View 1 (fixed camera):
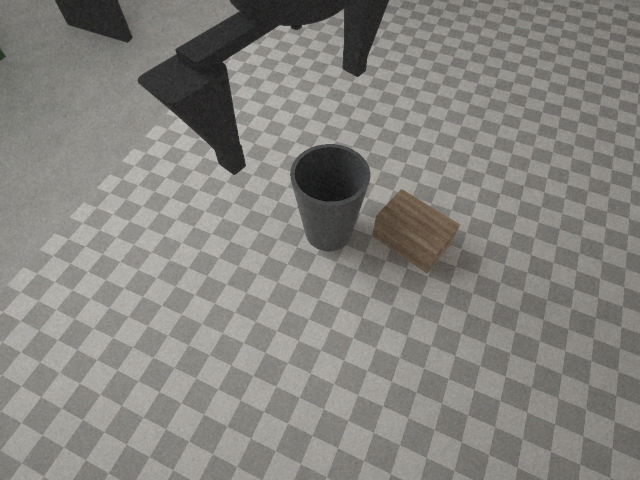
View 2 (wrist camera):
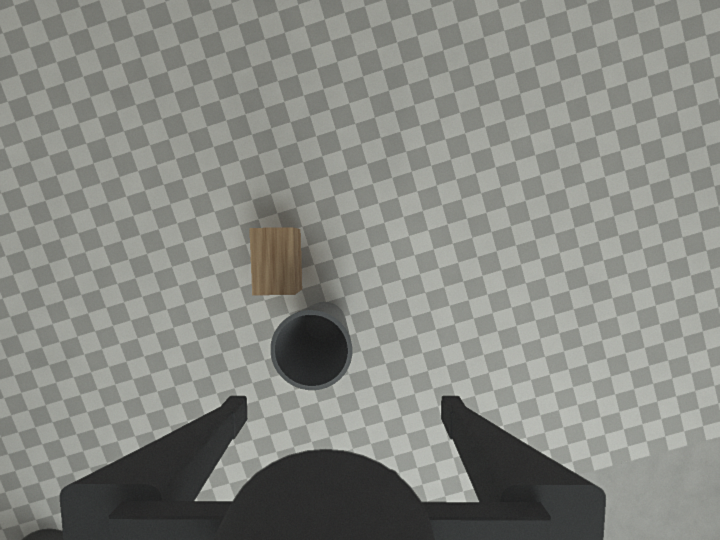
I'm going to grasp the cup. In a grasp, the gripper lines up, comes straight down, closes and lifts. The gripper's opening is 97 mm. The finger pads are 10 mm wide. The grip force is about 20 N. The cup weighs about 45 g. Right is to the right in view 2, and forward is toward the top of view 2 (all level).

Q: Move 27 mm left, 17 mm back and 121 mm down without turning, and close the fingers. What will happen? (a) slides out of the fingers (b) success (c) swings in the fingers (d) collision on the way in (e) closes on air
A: b

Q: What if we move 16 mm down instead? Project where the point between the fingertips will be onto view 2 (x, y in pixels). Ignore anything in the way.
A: [345, 392]

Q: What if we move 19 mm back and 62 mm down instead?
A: [349, 387]
